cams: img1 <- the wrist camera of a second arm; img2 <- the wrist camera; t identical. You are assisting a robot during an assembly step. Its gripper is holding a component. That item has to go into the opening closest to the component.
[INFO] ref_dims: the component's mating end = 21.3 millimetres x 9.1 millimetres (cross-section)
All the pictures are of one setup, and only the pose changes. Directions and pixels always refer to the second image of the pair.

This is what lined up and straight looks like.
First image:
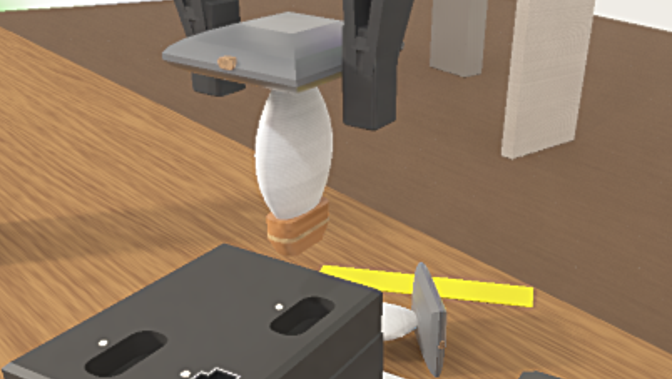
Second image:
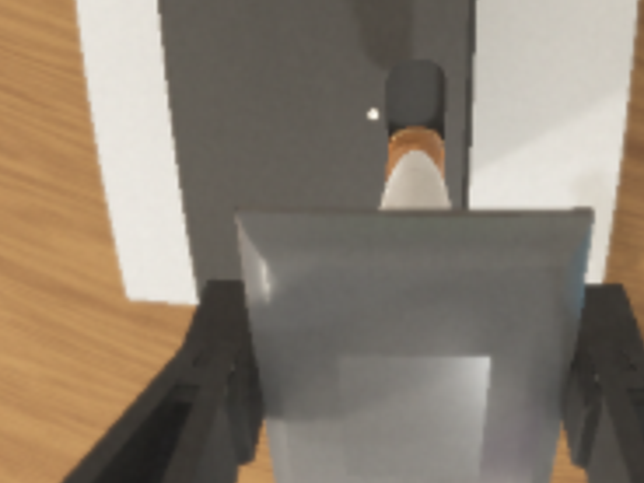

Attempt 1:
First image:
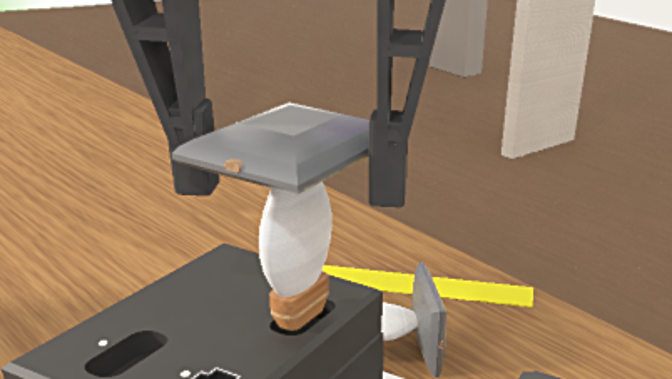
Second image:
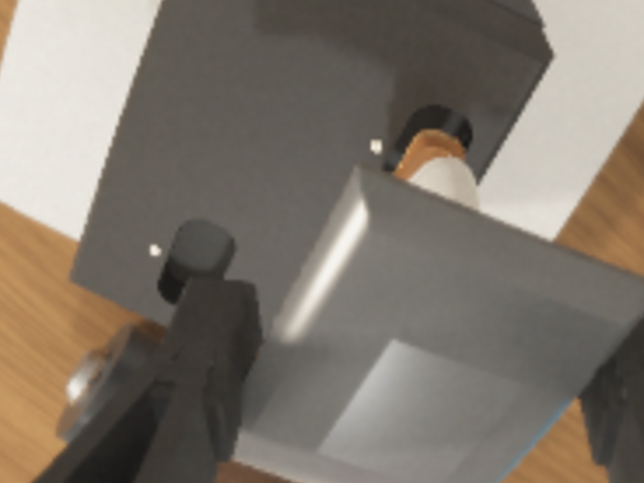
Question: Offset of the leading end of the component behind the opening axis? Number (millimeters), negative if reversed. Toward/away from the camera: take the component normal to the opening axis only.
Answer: +0.9
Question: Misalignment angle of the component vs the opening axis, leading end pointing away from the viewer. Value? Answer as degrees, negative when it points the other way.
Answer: 0
